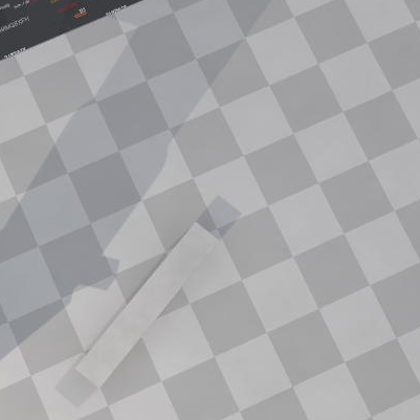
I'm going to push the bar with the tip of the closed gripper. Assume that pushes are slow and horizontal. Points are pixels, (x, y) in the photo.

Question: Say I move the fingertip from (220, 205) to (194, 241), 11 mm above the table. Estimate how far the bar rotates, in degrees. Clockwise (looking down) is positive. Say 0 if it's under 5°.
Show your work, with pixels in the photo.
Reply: In the photo, it goes mostly down.
The center of mass is at (148, 304).
The push's line passes through the center of mass.
Pushing down, through the center of mass, slides it with almost no turn.
Answer: 0
